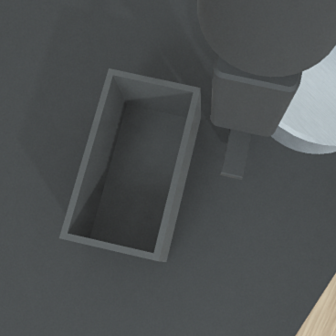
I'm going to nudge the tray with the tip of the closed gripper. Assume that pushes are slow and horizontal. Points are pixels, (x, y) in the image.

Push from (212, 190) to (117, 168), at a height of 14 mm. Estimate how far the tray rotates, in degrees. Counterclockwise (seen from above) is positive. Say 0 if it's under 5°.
0
